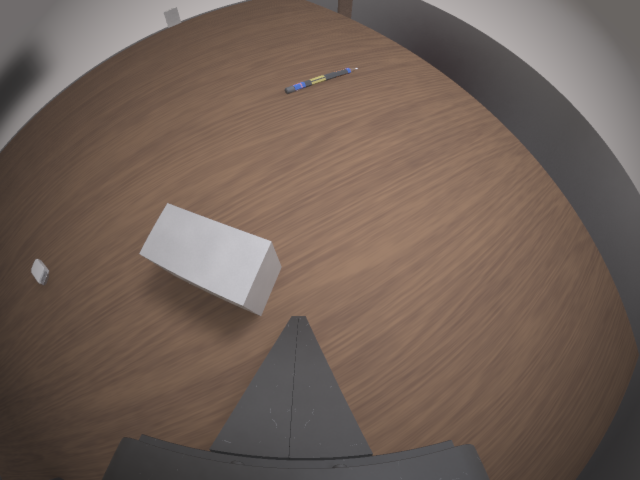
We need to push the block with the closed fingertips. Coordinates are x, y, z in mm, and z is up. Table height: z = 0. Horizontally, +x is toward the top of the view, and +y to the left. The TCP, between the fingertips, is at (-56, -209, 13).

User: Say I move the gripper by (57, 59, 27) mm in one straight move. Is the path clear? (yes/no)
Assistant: no

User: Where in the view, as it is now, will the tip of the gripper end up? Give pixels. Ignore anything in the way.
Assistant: (210, 221)

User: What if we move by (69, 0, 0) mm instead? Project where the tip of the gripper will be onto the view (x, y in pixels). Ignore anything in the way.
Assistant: (301, 223)

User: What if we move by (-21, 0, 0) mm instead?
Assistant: (298, 350)

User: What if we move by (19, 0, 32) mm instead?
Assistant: (296, 279)

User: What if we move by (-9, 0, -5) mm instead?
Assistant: (299, 333)
